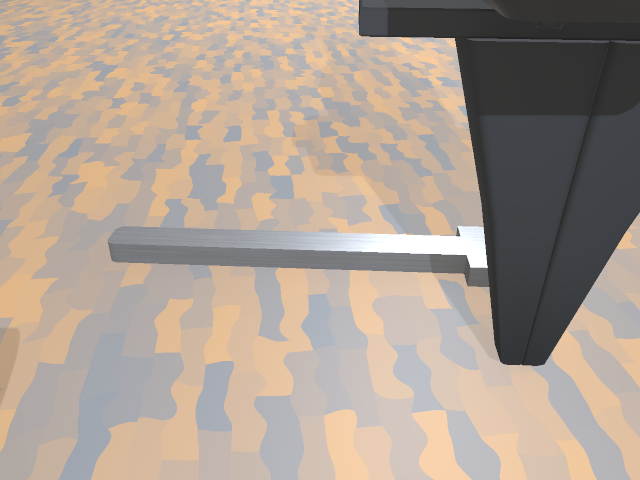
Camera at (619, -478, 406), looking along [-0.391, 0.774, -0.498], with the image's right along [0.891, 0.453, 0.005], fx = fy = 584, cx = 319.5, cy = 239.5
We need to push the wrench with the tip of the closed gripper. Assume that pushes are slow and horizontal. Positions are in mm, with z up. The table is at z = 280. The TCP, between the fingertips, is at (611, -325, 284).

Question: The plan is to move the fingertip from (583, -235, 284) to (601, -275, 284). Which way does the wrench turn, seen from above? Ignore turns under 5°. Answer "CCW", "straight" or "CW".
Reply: CW
